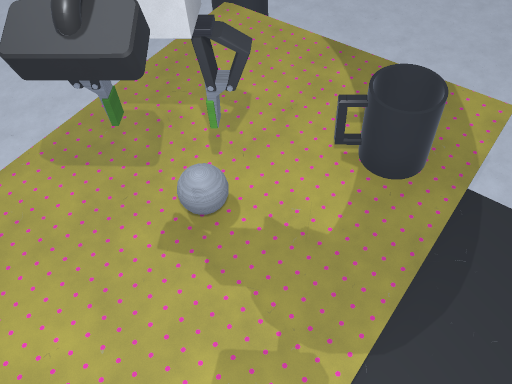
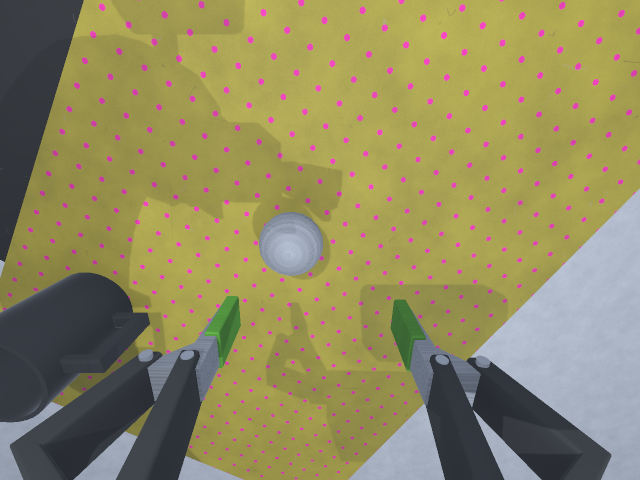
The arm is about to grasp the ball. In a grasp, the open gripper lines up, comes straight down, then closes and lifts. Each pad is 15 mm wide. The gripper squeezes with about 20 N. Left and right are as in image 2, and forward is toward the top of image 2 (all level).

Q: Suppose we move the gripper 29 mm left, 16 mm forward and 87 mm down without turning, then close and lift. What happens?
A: It's held firmly, and lifts cleanly.

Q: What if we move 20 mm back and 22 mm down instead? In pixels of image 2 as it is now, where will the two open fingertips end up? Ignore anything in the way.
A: (252, 319) and (380, 322)

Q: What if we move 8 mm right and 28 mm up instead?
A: (241, 348) and (426, 352)
